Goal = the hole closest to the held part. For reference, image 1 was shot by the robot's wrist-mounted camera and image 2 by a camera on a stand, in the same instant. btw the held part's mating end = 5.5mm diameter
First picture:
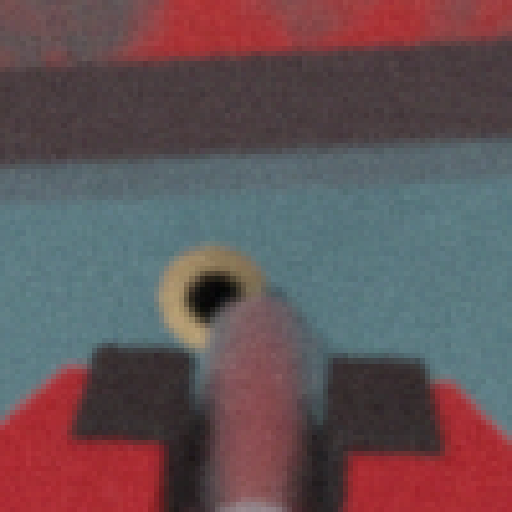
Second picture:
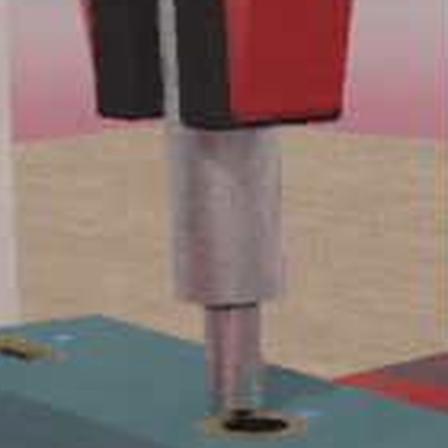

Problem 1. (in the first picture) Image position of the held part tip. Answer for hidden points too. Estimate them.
(262, 307)

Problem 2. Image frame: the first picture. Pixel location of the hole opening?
(215, 299)

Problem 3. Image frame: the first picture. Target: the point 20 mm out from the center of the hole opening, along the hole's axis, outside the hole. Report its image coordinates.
(194, 384)

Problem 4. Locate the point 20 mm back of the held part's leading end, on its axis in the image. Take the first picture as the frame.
(259, 390)

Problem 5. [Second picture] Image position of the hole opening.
(255, 425)

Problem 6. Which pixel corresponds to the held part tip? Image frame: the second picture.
(236, 413)

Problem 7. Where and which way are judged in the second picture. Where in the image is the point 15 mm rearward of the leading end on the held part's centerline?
(228, 253)

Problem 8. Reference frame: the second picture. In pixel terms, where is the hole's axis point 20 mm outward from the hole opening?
(251, 209)

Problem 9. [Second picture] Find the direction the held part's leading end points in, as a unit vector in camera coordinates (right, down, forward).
[0.04, 0.98, 0.19]

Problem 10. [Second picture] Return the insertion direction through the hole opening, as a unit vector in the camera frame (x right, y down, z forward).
[0.01, 0.98, 0.22]

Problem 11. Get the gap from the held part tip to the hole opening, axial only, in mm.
0 mm

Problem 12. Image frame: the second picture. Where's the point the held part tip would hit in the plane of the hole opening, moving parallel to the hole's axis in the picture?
(236, 415)

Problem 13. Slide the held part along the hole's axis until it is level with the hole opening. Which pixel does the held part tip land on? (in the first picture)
(263, 306)

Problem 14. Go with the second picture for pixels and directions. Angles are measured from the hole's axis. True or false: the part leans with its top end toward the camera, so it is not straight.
False

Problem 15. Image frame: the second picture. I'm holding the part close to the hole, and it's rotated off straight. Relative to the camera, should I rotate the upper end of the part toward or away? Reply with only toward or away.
toward

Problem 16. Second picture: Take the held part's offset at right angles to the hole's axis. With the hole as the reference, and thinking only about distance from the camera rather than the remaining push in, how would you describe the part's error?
Further from the camera than the target

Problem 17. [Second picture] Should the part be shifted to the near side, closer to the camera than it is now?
Yes

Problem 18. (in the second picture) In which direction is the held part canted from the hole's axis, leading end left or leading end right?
Right

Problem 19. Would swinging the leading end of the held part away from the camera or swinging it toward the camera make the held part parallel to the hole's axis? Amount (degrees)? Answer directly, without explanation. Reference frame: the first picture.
Toward, 1.2°
